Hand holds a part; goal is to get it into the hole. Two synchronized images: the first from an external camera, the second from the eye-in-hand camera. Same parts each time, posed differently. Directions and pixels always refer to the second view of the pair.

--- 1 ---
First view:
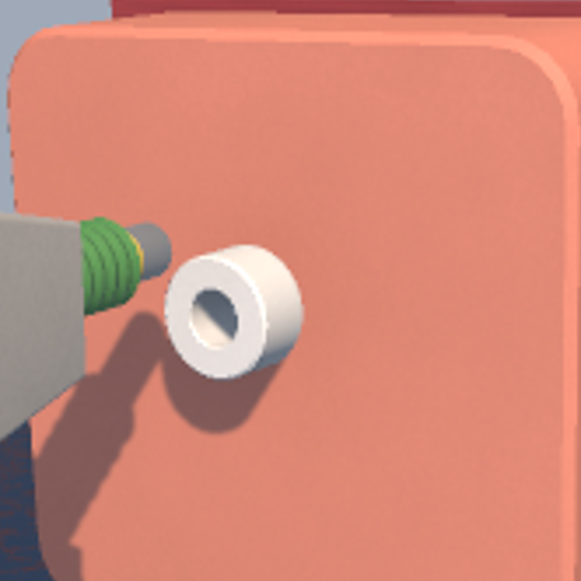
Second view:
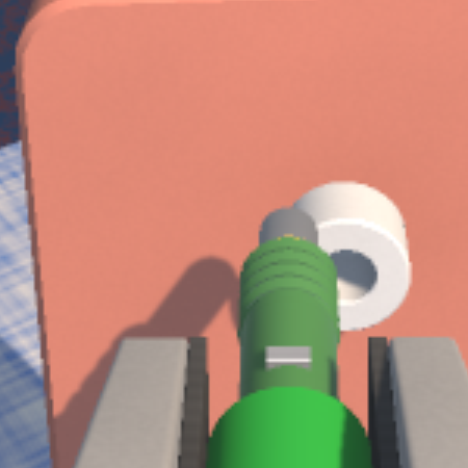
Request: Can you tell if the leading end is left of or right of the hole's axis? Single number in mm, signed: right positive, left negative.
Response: -6.7
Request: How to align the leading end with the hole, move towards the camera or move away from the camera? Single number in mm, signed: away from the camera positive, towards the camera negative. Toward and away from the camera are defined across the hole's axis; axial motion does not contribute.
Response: 8.7
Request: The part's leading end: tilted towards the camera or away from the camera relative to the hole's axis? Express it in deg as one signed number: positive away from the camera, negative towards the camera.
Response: -0.7
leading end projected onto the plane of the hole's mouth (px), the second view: (288, 215)

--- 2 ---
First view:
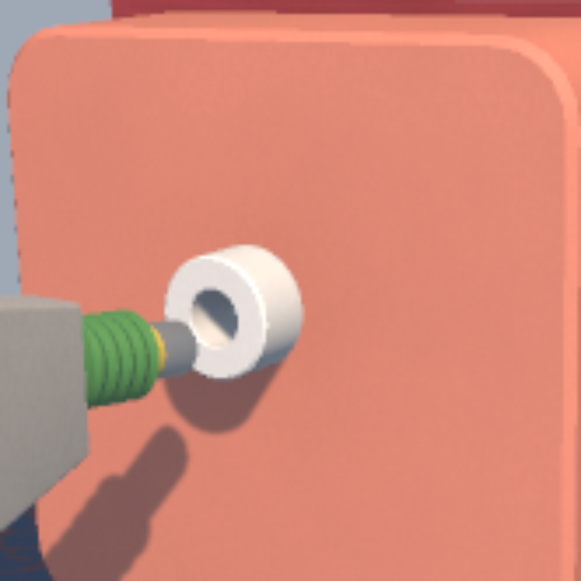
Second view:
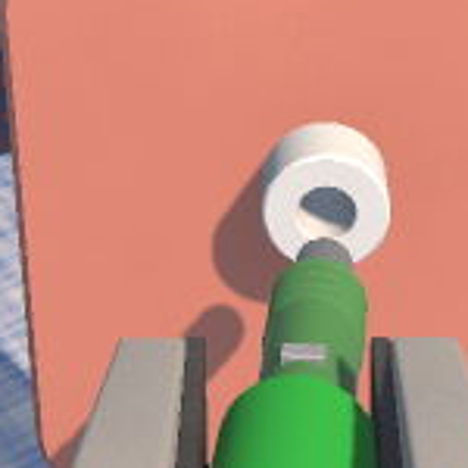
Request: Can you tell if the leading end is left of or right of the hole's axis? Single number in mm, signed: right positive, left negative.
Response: -0.5
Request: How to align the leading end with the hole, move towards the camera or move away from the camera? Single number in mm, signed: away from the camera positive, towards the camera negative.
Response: -2.2
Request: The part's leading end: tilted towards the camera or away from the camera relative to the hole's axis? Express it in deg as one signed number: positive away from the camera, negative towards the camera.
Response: 5.3
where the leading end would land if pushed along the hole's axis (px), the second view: (323, 230)

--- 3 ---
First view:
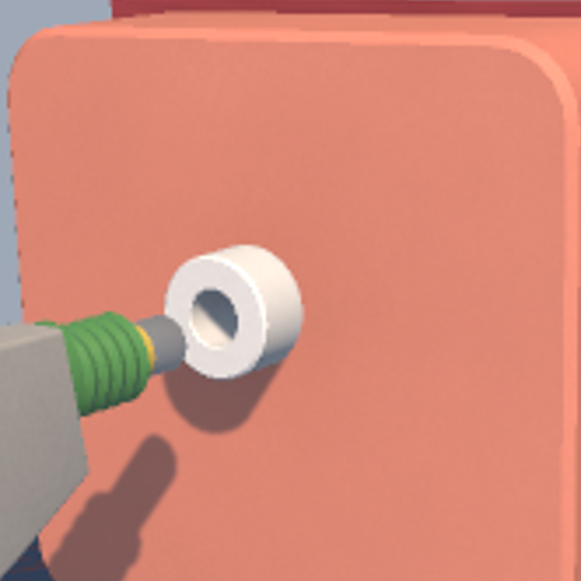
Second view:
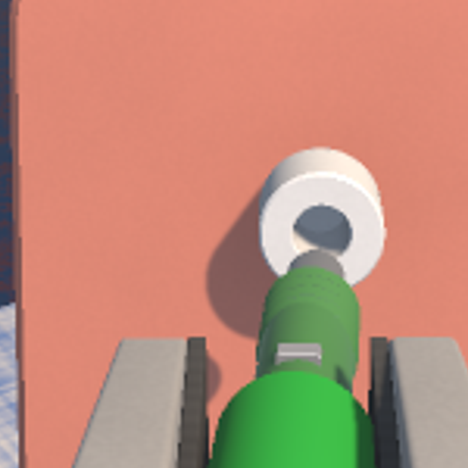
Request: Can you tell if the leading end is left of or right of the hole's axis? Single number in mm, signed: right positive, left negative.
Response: -0.9
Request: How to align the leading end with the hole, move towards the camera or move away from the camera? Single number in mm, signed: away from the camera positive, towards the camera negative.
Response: -1.2
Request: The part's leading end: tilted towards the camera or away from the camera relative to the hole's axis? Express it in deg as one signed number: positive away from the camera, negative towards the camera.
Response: -0.3
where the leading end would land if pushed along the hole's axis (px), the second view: (314, 244)

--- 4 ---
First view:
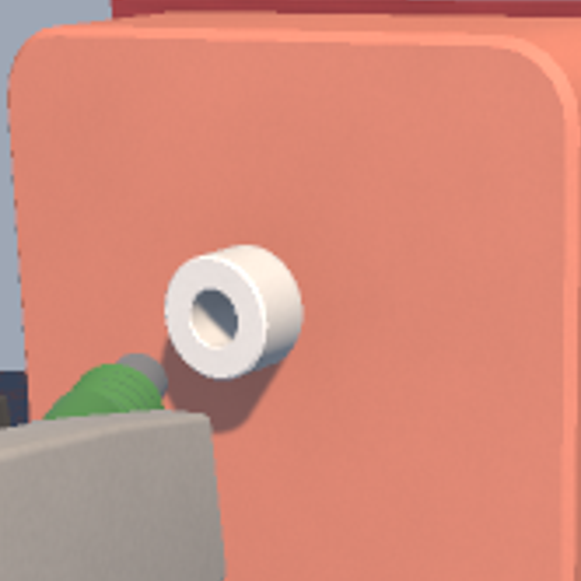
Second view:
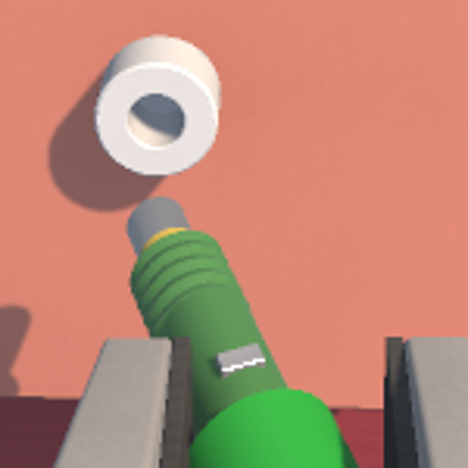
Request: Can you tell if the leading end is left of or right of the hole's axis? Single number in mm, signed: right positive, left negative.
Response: 1.6
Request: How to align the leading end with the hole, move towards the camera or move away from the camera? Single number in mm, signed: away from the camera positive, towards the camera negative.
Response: -3.7
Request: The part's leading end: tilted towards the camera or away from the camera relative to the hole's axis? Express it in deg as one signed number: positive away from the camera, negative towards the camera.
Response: -5.4
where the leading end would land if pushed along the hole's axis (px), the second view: (164, 149)

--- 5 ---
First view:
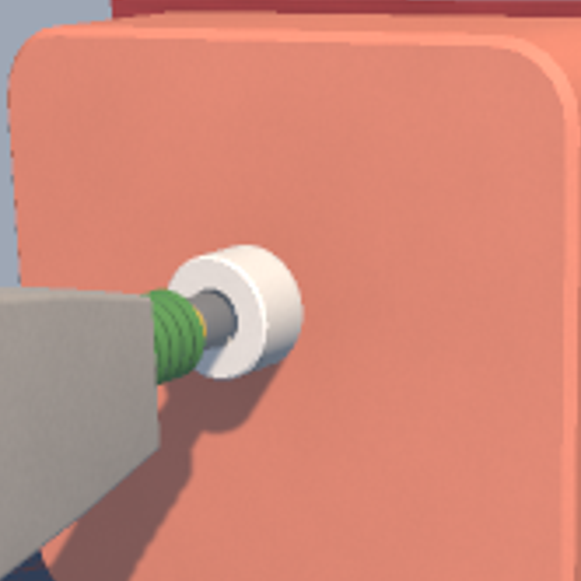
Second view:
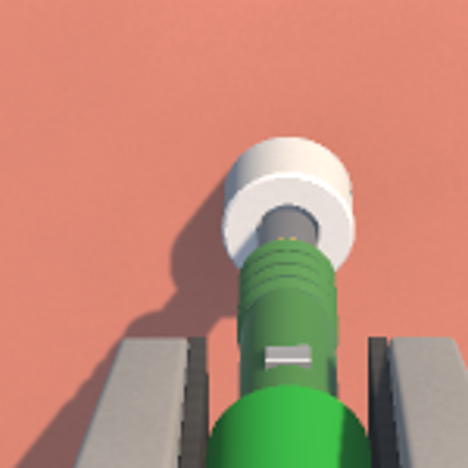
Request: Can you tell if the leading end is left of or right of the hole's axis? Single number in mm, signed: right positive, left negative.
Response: -0.1
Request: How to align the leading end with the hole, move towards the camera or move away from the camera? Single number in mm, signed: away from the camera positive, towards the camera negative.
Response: 0.0
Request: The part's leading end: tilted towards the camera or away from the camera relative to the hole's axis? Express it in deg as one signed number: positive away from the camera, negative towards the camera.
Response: -0.1
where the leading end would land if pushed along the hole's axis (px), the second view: (287, 233)

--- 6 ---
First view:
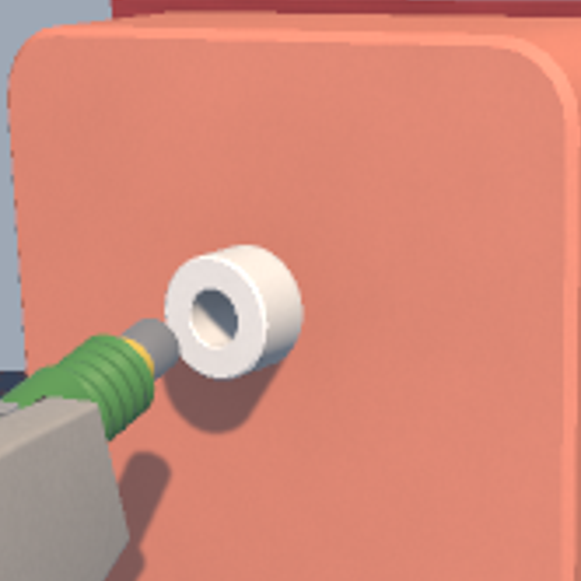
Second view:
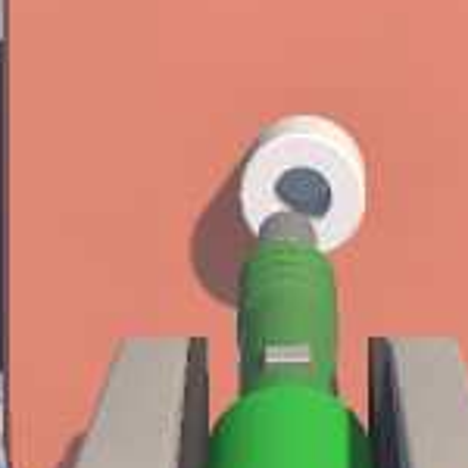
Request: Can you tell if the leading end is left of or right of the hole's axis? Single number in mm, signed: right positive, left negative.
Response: -1.2
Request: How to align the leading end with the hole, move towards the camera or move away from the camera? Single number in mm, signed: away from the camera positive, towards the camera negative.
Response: -1.3
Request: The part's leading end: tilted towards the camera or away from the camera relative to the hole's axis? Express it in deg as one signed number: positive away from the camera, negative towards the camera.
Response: -13.6
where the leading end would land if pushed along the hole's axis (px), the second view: (290, 205)
